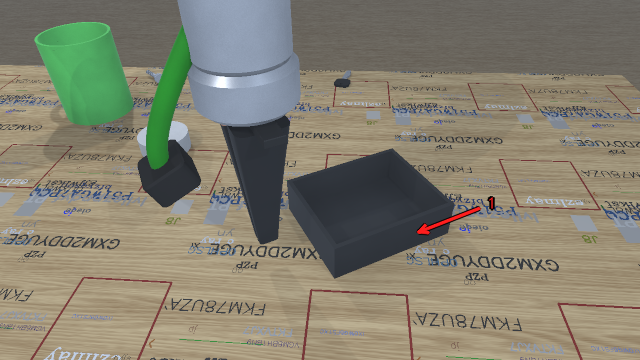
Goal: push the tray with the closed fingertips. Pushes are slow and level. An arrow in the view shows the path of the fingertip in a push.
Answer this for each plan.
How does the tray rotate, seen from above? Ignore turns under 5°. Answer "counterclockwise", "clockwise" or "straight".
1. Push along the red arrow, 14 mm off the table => clockwise
